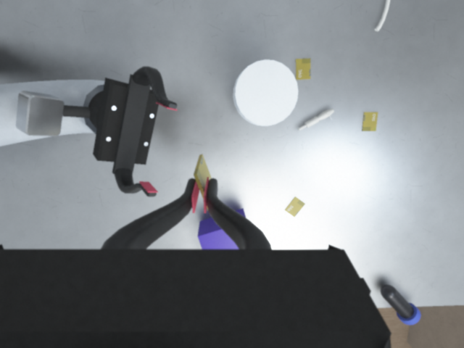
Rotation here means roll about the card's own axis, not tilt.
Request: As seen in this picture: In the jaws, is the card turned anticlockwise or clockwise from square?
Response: anticlockwise
